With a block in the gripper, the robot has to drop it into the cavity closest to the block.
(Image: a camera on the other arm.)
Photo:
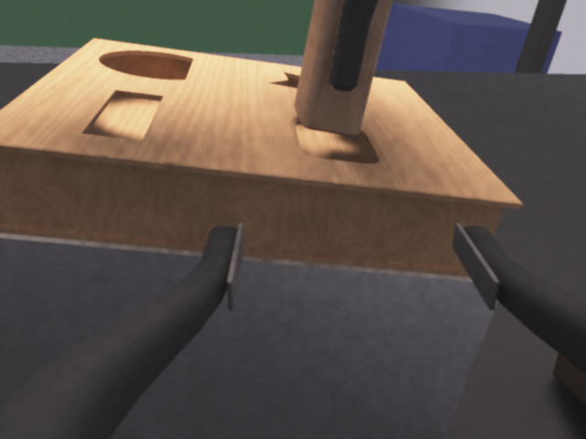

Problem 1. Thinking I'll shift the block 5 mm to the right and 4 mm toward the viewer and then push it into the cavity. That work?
Not yet. Swing the block's rear end 4 deg toward the viewer, pivoting on its leading end. Then make that move, and guide it straight in.

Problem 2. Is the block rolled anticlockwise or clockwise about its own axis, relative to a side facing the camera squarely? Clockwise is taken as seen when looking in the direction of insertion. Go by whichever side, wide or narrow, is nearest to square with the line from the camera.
Anticlockwise
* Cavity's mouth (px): [336, 138]
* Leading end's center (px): [324, 121]
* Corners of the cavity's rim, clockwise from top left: [294, 116], [363, 125], [384, 163], [303, 153]
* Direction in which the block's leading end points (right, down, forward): [-0.19, 0.90, 0.40]
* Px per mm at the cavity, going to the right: 3.2
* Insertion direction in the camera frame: [-0.15, 0.88, 0.46]
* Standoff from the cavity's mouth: 3 mm
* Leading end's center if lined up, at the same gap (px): [338, 127]
